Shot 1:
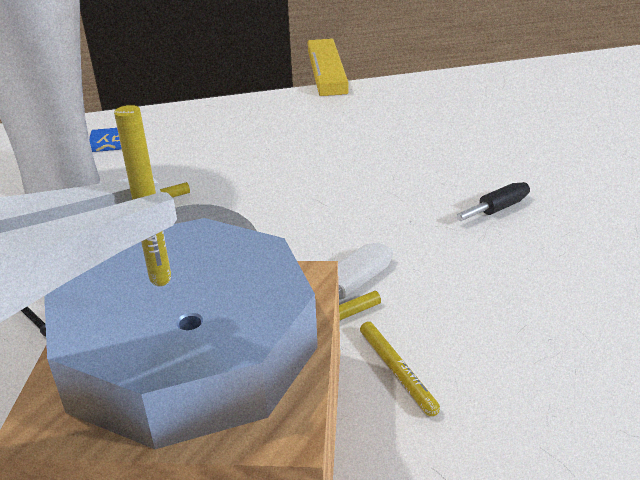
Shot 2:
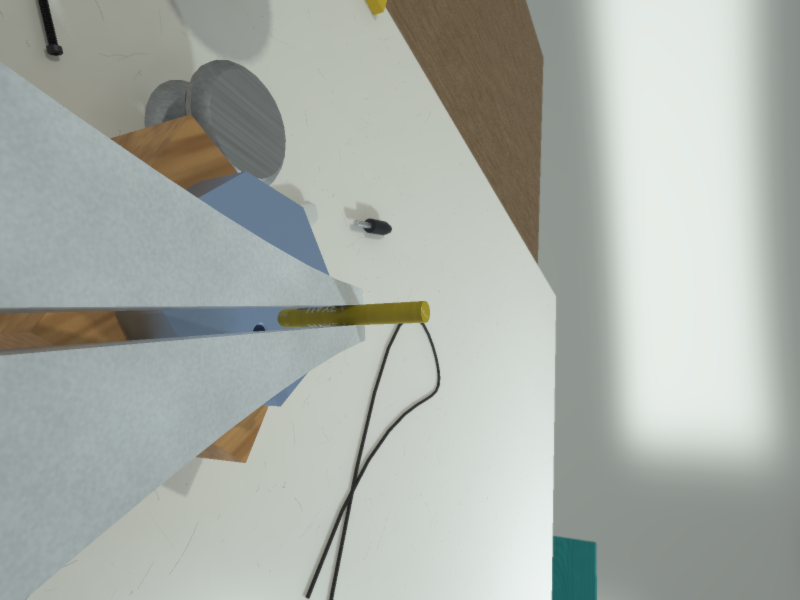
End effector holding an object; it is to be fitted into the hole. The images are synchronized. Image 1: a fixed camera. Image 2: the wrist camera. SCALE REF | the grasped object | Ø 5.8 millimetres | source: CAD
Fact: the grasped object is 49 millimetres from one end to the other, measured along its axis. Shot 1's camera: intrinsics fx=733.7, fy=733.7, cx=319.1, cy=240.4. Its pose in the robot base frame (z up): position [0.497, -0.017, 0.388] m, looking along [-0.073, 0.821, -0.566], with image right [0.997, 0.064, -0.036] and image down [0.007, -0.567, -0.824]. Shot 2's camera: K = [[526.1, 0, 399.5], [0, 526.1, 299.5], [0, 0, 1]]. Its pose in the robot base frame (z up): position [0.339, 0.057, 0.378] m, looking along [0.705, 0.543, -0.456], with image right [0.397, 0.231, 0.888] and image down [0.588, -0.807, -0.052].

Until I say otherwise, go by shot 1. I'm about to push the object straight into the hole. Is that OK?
No. Shift the object 0.54 cm right and 0.32 cm toward the camera. Then slide it straight in.
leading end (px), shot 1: [161, 284]
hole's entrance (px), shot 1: [189, 321]
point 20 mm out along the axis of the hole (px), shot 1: [179, 261]
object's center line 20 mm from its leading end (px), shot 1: [148, 220]
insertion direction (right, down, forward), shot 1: [0.04, 0.82, 0.57]
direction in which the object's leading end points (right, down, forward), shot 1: [0.04, 0.82, 0.57]
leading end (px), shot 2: [279, 318]
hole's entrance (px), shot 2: [260, 333]
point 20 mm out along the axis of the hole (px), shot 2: [310, 332]
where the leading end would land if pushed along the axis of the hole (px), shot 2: [250, 319]
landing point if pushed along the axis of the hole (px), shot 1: [168, 318]
